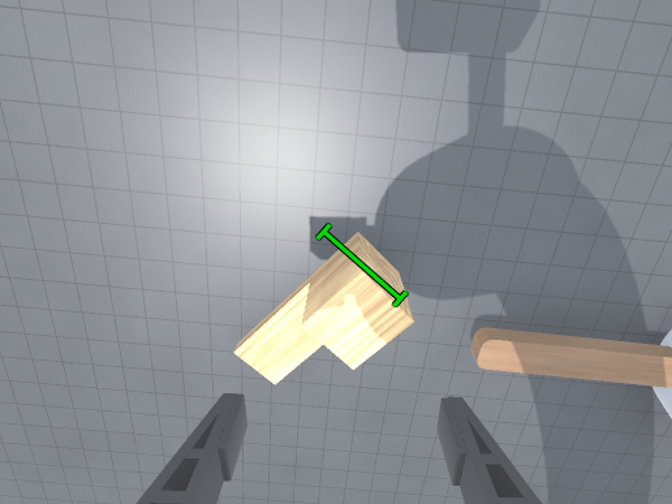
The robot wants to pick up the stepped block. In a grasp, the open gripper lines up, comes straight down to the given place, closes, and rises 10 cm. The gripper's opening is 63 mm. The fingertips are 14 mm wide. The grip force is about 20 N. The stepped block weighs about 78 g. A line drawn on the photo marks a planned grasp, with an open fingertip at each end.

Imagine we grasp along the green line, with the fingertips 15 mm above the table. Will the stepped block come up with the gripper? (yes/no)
yes
